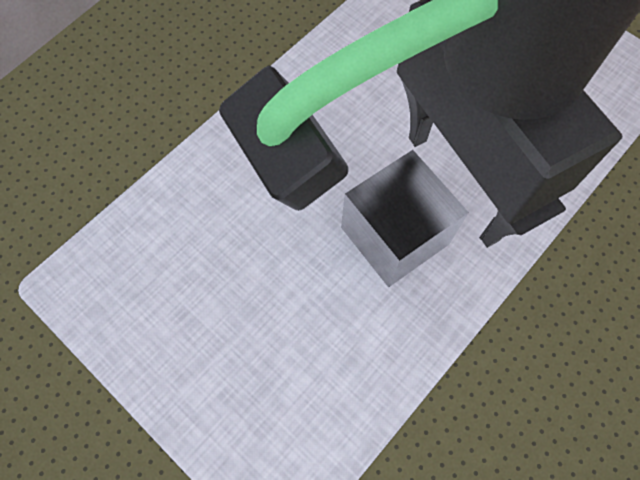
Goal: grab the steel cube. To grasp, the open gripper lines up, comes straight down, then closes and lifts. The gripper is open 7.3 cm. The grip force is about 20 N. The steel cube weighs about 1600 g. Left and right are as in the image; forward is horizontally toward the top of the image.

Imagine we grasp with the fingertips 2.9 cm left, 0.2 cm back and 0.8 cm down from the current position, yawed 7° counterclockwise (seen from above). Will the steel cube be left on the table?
Yes.
